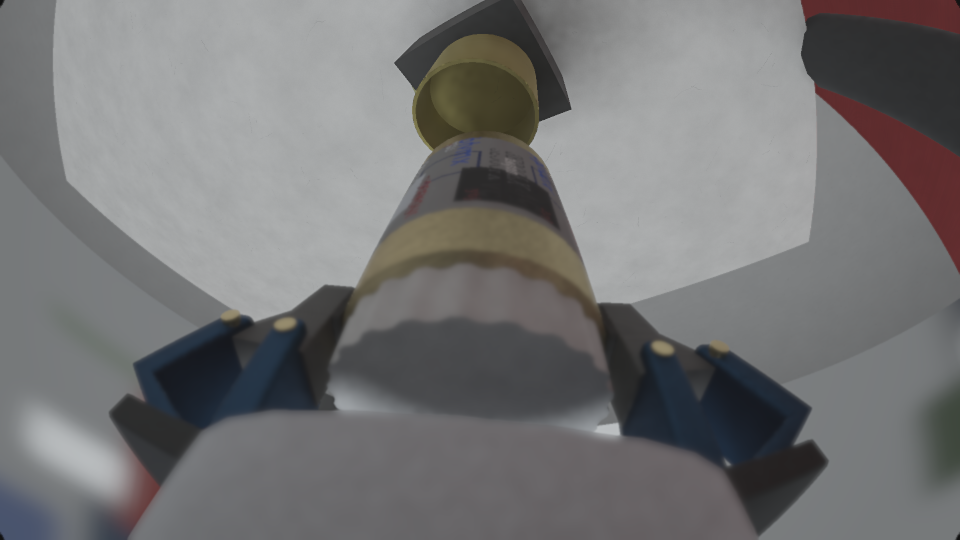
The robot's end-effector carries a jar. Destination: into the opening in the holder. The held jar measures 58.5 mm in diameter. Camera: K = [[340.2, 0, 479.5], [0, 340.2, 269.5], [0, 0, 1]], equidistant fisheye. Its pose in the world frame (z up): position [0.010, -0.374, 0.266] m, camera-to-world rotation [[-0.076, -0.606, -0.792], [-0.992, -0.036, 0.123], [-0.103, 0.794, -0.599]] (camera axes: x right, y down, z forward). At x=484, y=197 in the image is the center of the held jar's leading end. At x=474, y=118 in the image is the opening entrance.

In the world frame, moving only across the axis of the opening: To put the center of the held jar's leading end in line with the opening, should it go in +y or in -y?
+y

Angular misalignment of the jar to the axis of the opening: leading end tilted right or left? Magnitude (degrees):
Left, 1°

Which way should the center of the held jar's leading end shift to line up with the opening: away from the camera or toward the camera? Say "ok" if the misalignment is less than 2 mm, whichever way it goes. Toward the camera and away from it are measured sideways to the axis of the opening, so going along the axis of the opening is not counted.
Toward

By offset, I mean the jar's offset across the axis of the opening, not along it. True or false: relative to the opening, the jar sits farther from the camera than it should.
True

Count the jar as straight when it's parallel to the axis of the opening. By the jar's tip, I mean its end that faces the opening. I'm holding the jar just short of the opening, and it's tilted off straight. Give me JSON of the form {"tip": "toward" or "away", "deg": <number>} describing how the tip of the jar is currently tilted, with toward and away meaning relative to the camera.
{"tip": "away", "deg": 17}

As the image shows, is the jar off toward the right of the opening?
Yes

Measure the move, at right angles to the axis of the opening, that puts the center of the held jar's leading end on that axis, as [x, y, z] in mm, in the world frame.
[15.1, 8.0, 0.0]

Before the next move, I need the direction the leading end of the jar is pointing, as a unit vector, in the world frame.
[-0.28, 0.08, -0.96]
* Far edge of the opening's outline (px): x=466, y=164
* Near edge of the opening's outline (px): x=484, y=63
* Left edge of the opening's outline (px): x=415, y=108
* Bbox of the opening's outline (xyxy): [415, 62, 535, 165]
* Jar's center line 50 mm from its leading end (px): x=479, y=267
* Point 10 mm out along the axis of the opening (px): x=471, y=127
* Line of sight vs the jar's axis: 24°
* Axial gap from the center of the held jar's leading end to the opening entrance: 43.6 mm
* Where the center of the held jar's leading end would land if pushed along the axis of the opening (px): x=492, y=143
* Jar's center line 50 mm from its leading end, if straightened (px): x=469, y=297
